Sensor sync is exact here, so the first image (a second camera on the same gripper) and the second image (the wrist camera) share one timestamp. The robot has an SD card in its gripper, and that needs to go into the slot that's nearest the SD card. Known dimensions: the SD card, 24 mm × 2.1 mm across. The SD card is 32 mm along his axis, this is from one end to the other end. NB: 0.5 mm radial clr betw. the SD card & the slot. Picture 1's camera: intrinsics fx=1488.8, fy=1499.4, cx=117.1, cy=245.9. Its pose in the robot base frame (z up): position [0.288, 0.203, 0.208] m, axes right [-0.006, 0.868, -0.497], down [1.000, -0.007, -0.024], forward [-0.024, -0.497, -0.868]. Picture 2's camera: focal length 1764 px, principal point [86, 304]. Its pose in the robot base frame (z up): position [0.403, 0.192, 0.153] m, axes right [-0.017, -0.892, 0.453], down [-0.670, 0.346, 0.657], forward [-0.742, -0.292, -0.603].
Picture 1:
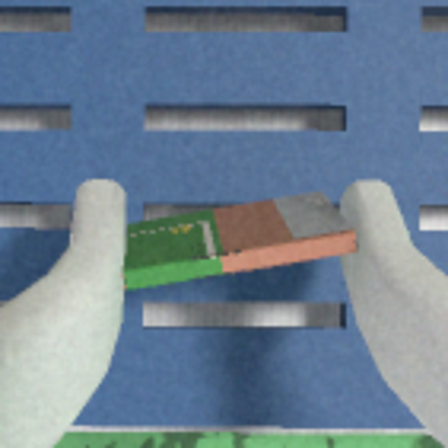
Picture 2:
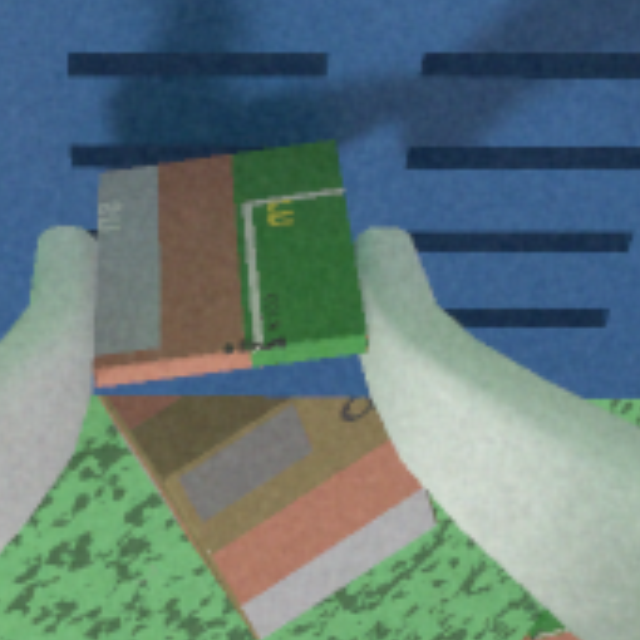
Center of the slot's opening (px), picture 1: [244, 216]
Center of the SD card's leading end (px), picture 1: [225, 215]
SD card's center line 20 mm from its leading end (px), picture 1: [233, 242]
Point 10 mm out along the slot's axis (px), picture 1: [249, 212]
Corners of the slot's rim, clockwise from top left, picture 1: [143, 202], [346, 203], [346, 229], [143, 228]
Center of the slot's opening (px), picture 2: [193, 157]
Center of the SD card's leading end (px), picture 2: [217, 164]
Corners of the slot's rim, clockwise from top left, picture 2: [70, 145], [318, 146], [316, 168], [70, 168]
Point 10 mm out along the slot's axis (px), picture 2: [195, 227]
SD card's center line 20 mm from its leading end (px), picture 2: [225, 280]
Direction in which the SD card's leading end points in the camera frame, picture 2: [0.03, -0.60, 0.80]
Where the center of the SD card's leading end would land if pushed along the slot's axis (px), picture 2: [217, 157]
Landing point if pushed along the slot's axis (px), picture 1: [225, 215]
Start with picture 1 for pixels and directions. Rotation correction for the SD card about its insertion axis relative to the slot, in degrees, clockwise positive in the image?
+9.9
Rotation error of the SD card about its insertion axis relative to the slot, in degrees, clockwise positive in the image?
-9.9
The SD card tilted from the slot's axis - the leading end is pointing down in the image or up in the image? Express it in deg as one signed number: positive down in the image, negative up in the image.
-11.0
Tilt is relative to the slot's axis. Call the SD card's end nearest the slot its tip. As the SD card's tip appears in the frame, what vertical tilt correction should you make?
Tip tilted down
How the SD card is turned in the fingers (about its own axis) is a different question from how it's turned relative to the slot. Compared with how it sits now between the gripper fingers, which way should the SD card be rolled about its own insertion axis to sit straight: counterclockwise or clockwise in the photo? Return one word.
clockwise
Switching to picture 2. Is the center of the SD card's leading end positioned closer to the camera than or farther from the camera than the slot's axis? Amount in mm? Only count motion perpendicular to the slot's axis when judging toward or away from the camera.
0.2 mm farther
